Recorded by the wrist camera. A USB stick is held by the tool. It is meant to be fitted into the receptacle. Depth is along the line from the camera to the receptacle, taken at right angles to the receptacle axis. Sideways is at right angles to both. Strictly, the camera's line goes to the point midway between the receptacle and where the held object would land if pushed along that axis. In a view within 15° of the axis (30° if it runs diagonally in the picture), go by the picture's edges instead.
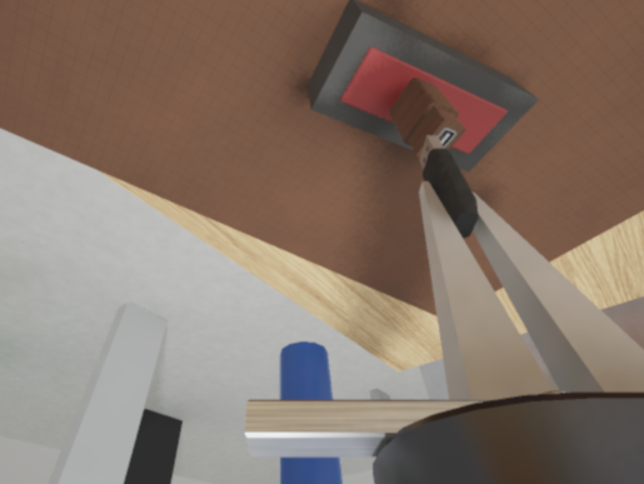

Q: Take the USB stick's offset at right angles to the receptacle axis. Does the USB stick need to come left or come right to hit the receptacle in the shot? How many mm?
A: Right, 5 mm
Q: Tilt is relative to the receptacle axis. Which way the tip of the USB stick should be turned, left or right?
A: It should be turned to the left.
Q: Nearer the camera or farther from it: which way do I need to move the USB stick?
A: Farther from it.
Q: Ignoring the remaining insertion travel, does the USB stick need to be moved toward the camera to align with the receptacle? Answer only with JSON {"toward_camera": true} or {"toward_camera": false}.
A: {"toward_camera": false}
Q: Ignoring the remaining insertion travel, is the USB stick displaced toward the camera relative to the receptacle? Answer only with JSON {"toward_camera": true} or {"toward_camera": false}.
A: {"toward_camera": true}
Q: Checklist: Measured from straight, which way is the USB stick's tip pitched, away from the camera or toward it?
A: The tip is pitched 6° away from the camera.
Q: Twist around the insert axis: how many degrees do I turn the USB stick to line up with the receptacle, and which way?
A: 23°, clockwise
